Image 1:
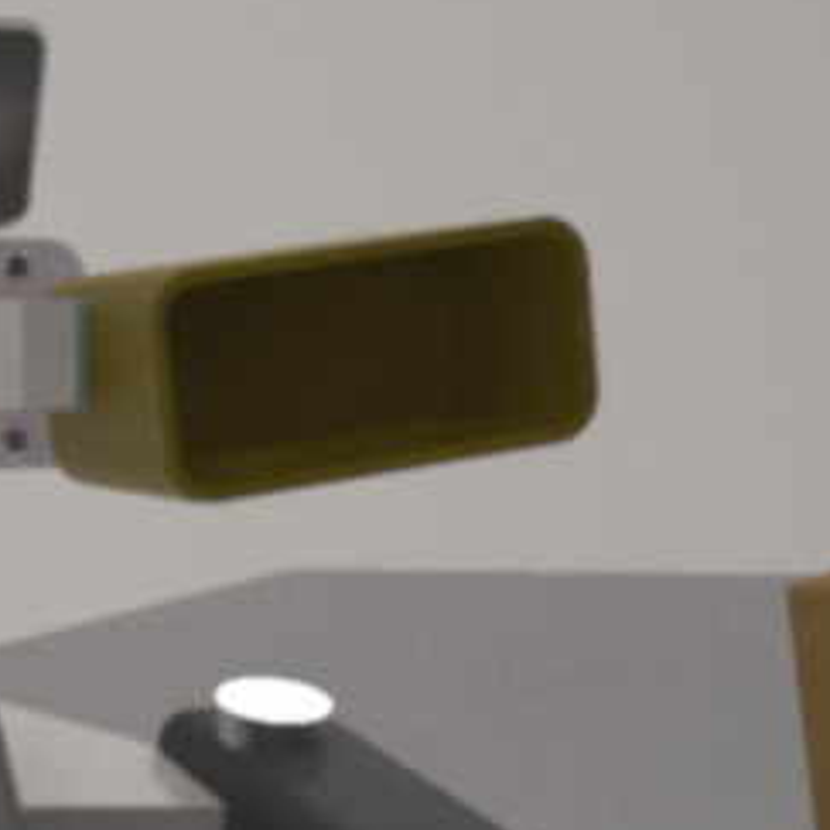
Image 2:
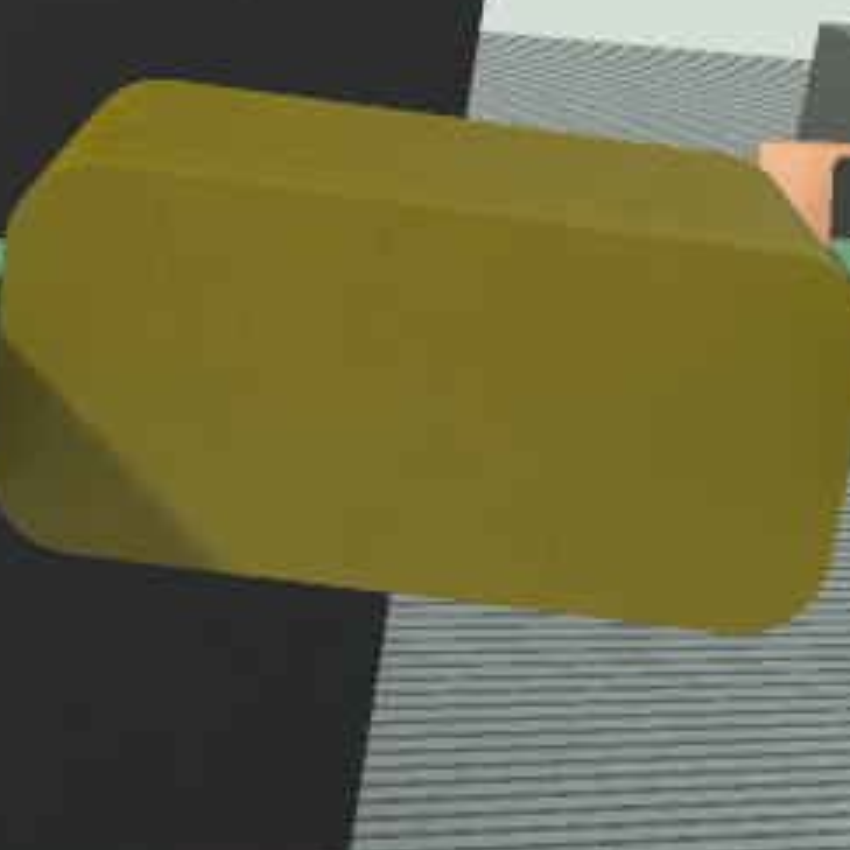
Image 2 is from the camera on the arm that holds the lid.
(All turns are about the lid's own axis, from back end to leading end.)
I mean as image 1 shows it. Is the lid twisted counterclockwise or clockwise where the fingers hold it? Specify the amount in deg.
Counterclockwise, 7.6°
